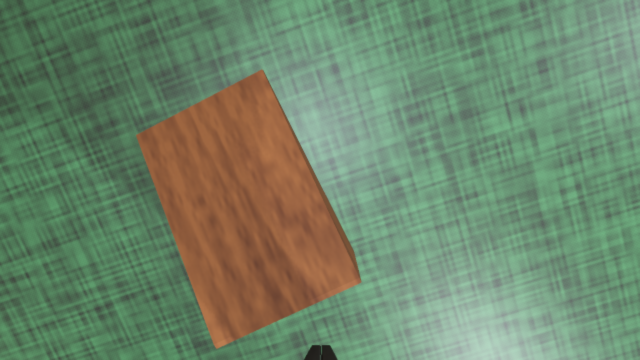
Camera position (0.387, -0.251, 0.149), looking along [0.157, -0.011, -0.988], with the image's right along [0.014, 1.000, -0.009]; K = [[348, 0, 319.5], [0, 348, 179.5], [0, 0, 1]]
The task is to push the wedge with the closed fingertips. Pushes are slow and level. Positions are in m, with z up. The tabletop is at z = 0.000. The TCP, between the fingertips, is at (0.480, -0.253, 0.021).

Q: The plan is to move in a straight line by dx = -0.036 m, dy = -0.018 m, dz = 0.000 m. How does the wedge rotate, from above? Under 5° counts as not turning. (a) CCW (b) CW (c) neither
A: c

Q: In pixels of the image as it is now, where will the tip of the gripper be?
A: (274, 272)

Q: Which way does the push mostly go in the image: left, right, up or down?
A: up

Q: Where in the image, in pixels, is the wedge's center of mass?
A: (257, 225)

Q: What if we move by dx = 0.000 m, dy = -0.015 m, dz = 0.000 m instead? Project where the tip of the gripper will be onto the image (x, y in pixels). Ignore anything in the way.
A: (284, 357)
